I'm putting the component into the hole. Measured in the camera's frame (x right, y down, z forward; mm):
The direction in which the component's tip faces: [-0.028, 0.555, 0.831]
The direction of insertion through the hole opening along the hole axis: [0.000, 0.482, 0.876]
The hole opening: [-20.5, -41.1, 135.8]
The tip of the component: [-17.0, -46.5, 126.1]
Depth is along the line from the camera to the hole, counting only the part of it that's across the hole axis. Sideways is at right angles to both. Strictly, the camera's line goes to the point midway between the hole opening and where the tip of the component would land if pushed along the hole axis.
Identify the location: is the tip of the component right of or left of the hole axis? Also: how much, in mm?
right, 3 mm
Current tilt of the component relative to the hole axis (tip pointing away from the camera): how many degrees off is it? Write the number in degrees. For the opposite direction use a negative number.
-5
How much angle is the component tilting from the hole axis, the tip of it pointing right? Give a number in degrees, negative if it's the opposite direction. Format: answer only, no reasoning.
-2
